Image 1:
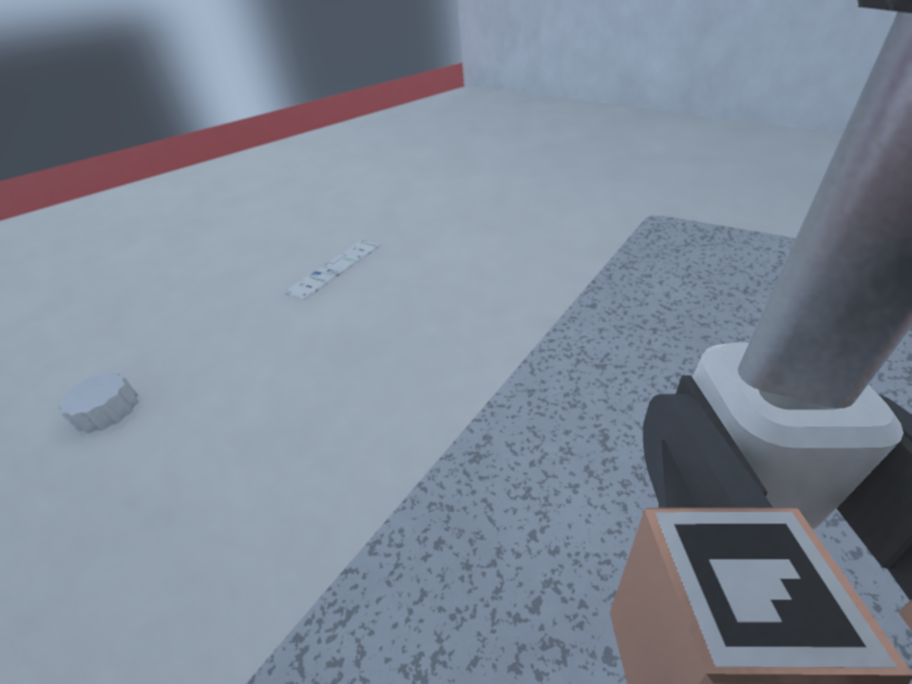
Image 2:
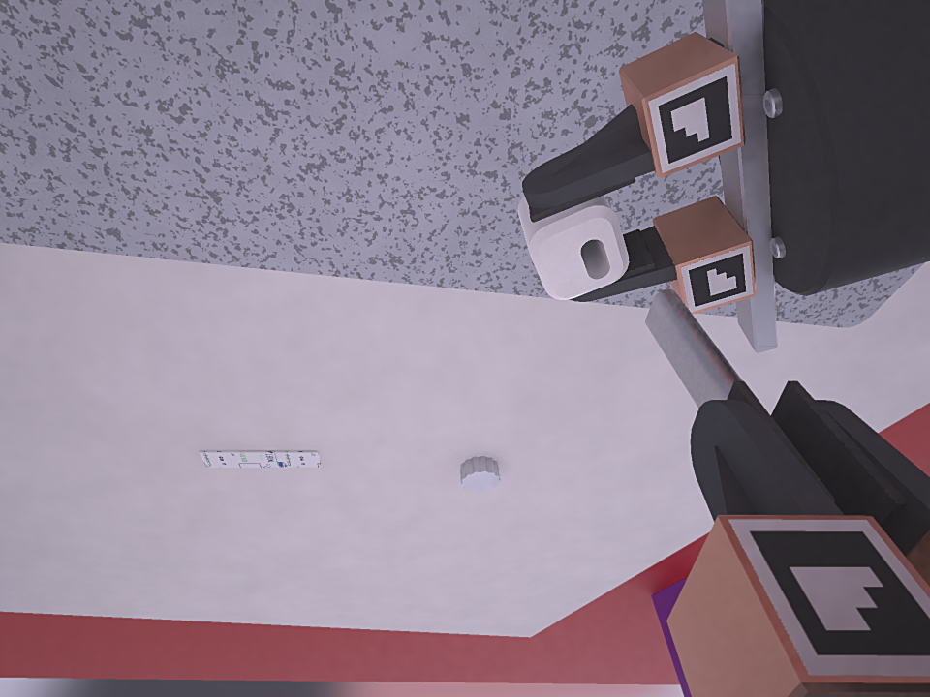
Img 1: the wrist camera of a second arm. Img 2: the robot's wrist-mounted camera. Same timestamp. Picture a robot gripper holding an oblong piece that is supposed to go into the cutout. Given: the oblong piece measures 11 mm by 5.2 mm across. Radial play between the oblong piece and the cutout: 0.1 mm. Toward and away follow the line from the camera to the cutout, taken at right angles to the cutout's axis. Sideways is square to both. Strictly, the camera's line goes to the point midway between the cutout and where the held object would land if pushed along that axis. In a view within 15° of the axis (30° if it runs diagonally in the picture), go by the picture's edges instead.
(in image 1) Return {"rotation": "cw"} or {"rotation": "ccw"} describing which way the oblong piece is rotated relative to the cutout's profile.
{"rotation": "cw"}

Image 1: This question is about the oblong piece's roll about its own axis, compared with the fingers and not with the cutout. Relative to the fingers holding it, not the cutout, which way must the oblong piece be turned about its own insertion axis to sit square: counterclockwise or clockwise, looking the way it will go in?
Counterclockwise

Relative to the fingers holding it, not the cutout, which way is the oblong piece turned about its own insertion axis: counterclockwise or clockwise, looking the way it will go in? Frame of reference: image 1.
Clockwise

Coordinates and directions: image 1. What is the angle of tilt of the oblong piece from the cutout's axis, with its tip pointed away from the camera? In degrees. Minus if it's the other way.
6

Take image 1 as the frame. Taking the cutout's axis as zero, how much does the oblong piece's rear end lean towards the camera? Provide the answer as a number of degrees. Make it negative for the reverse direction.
6
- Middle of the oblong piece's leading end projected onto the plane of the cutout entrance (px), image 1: [752, 448]
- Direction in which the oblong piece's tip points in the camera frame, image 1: [0.11, 0.72, 0.68]

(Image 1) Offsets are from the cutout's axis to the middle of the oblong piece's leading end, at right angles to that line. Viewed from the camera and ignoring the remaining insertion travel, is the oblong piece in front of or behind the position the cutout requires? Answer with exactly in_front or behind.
in_front

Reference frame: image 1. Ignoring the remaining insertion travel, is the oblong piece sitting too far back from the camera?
No.

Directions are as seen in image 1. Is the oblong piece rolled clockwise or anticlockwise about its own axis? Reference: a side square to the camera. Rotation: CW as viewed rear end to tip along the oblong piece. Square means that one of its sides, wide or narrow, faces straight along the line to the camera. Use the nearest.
Anticlockwise
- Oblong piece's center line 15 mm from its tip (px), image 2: [691, 354]
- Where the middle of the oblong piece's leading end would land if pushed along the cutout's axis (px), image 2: [643, 280]
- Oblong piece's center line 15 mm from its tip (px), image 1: [861, 267]
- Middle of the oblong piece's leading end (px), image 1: [794, 381]
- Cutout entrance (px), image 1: [801, 395]
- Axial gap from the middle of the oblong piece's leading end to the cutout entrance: 12 mm
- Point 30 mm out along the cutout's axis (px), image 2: [635, 340]
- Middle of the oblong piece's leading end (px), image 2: [660, 308]
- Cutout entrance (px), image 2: [595, 259]

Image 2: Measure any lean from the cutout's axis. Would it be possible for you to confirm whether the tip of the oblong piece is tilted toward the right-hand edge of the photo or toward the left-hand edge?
It is tilted toward the left-hand edge.

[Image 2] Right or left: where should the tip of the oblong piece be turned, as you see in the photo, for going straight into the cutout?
right

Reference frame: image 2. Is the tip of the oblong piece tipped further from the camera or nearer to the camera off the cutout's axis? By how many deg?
5° nearer

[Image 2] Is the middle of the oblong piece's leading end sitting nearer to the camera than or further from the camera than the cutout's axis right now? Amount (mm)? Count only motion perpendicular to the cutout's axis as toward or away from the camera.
12 mm further
